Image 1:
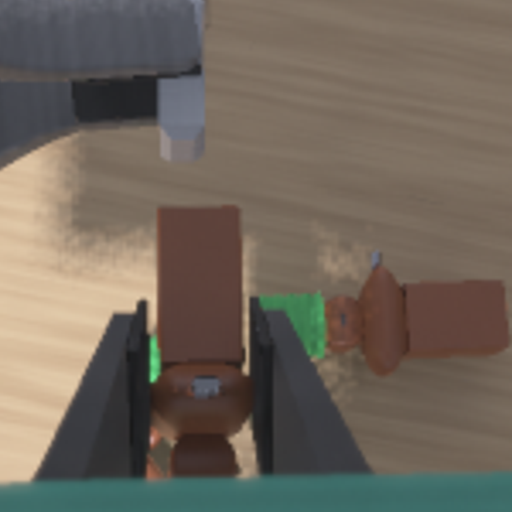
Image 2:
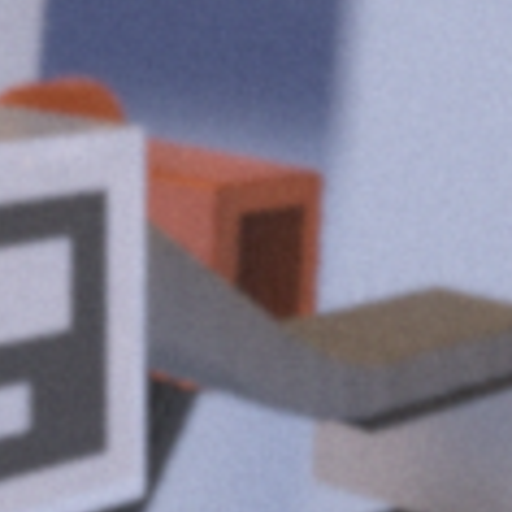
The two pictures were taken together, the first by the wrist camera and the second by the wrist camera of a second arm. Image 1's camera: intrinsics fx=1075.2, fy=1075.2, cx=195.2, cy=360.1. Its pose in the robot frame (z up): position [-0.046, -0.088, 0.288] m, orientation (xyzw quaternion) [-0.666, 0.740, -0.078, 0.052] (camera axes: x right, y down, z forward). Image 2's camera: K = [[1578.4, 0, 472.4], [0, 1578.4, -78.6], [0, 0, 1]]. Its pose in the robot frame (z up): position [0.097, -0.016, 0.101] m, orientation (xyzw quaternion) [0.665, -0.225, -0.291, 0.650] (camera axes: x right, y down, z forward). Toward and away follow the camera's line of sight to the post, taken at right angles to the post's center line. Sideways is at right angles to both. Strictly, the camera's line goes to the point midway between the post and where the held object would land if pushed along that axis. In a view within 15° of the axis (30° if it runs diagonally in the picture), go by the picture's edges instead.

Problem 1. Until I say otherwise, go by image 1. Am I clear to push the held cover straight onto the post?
Not yet. Tilt the held cover's tail end 2.1° towards the camera, pivoting on its leading end. Shift the held cover 1.9 mm left and 7.0 mm towards the camera. Then push it straight on.
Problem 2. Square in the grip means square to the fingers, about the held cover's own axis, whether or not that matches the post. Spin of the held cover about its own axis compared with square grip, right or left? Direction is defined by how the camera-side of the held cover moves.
right
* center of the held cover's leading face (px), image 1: (196, 224)
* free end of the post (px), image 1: (182, 151)
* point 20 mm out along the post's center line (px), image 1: (184, 280)
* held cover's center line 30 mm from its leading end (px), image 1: (200, 420)
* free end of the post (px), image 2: (329, 394)
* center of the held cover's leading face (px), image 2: (269, 279)
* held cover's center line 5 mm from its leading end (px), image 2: (224, 267)
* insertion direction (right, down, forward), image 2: [0.79, 0.01, -0.61]
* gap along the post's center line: 8.7 mm
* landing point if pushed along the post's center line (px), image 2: (351, 296)
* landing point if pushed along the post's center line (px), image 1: (195, 171)
